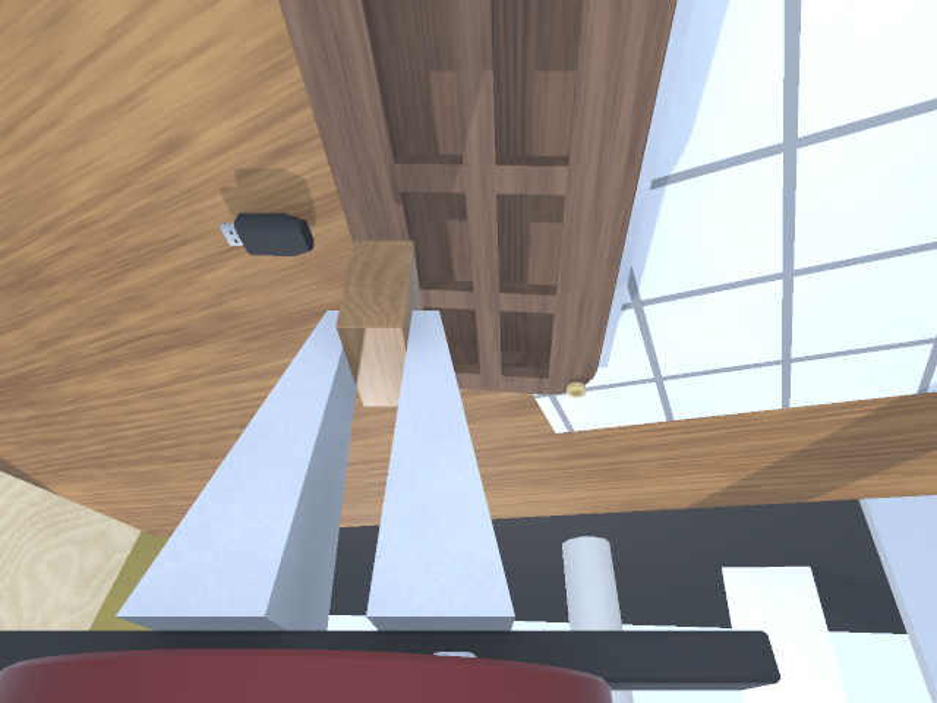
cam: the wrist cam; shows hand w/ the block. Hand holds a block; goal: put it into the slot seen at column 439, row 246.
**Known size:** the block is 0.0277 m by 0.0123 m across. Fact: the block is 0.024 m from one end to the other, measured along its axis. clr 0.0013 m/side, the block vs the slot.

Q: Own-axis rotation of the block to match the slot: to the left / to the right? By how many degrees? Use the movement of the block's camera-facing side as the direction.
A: 3° left
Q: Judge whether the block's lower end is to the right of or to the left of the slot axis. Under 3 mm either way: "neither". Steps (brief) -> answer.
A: Leading end at [392, 286], slot at [439, 246]
Gap along the axis ≈ 13.5 mm
Pushed straight in, it lands at [404, 248]
Its miss has a component of 33.0 px to the left
Scale that way ≈ 4.11 px/mm
Offset = 33.0 / 4.11 = 8.0 mm
=> left
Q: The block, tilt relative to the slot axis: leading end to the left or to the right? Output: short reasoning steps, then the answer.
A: Leading end at [392, 286]
20 mm back along its center line: [383, 355]
If it were straight, that would be at [371, 354]
The difference has a component of 11.7 px to the right
At about 4.9 px/mm, that's 11.7 / 4.9 = 2.4 mm
Its back end leans asin(2.4 / 20) = 7° that way, so its leading end points to the left
=> left
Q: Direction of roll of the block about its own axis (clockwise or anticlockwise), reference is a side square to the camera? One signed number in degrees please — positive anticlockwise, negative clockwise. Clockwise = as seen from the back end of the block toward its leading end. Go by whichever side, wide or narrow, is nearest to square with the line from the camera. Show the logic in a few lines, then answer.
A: Across its leading end, its midline runs from [366, 286] to [419, 286]
Square to the camera, that would run from [365, 282] to [419, 291]
So it's rolled about 13° anticlockwise
=> 13
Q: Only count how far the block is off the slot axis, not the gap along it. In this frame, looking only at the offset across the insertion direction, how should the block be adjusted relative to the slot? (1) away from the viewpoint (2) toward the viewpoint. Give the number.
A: 2
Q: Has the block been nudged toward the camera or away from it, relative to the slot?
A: Away from it
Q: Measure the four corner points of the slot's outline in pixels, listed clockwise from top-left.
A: [399, 191], [465, 193], [473, 291], [419, 289]
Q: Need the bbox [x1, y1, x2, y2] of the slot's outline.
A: [399, 191, 473, 291]
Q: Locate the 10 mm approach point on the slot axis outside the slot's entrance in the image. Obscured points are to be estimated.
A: [432, 274]
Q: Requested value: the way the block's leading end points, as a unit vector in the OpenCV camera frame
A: [0.00, -0.79, 0.61]
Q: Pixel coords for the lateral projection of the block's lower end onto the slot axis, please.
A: [430, 284]
